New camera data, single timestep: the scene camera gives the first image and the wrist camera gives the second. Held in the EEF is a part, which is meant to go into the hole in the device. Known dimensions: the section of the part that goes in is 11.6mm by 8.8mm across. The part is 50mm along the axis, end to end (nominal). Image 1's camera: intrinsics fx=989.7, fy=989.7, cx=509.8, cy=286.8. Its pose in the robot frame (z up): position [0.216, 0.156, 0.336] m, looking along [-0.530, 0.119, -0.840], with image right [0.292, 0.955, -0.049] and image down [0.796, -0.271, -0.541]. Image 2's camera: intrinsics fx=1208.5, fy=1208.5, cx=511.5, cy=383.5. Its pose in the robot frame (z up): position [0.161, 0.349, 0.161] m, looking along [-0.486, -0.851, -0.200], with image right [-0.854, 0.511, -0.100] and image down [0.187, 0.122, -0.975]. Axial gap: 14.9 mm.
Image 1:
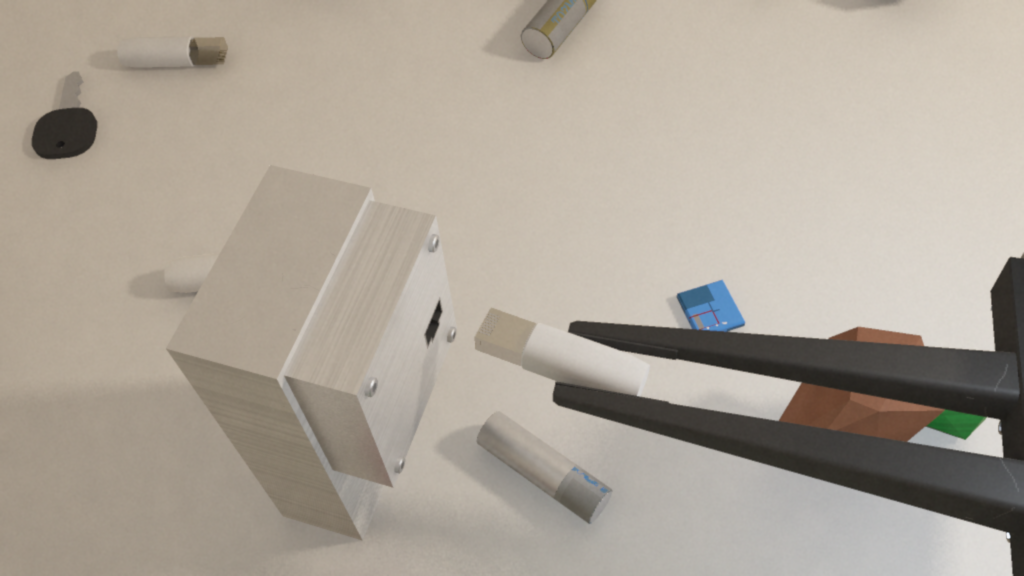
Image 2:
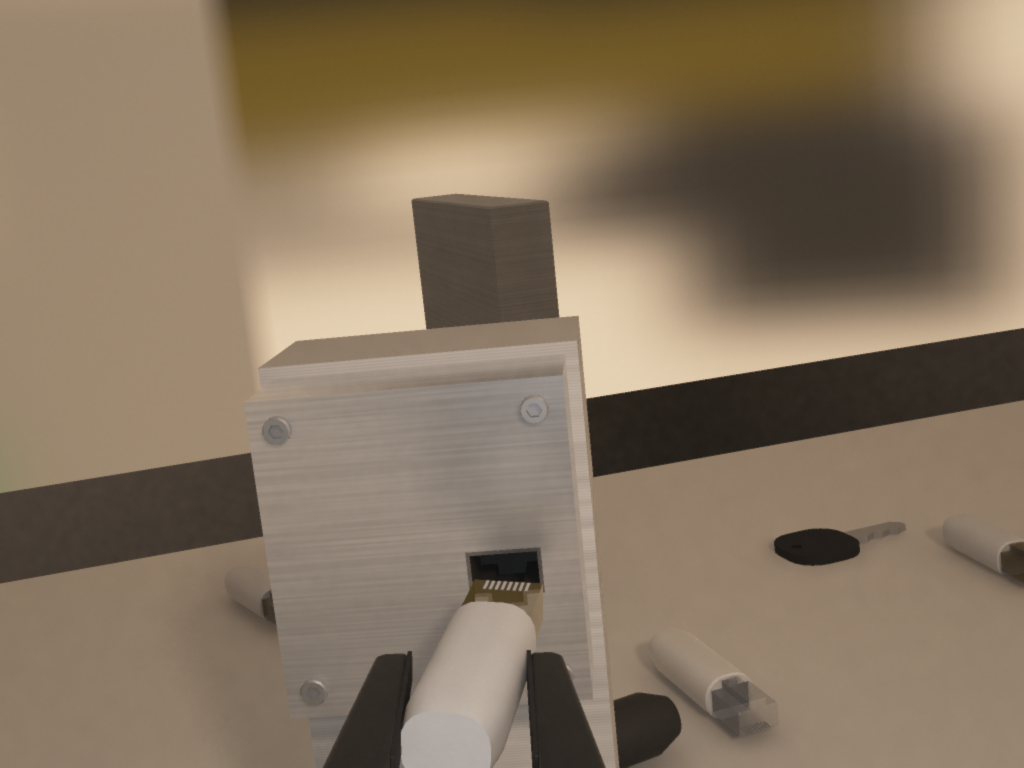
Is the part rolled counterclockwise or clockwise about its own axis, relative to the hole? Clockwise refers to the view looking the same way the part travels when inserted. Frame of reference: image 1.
Clockwise
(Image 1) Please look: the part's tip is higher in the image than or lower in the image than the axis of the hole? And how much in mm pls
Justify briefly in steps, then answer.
Leading end at (482, 328), hole at (433, 322)
Gap along the axis ≈ 14.9 mm
Pushed straight in, it lands at (435, 316)
Its miss has a component of 6.6 px up in the image
Scale that way ≈ 3.36 px/mm
Offset = 6.6 / 3.36 = 2.0 mm
=> Higher, 2.0 mm
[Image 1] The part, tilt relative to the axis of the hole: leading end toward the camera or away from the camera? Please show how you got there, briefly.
If it were straight, the part would be seen about 77° from end-on
It's seen about 75° from end-on
Its rear end leans 77 - 75 = 2° toward the camera, so its leading end points away from the camera
=> Away
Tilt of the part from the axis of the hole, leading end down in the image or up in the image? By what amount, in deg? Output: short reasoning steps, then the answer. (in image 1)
Leading end at (482, 328)
30 mm back along its center line: (577, 362)
If it were straight, that would be at (581, 353)
The difference has a component of 9.9 px down in the image
At about 3.48 px/mm, that's 9.9 / 3.48 = 2.8 mm
Its rear end leans asin(2.8 / 30) = 5° that way, so its leading end points up in the image
=> Up, 5 deg
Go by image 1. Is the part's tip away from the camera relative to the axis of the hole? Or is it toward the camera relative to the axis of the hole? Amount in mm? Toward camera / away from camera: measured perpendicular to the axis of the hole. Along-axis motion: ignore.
Away, 0.2 mm
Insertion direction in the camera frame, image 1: [-0.95, -0.23, 0.20]
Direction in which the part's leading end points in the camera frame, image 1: [-0.92, -0.32, 0.24]
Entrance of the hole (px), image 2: (505, 572)
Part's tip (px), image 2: (509, 599)
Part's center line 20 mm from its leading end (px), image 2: (487, 650)
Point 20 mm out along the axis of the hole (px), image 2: (496, 616)
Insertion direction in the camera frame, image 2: [0.06, -0.21, 0.98]
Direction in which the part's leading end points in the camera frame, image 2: [0.16, -0.22, 0.96]
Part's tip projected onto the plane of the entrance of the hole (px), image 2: (514, 567)
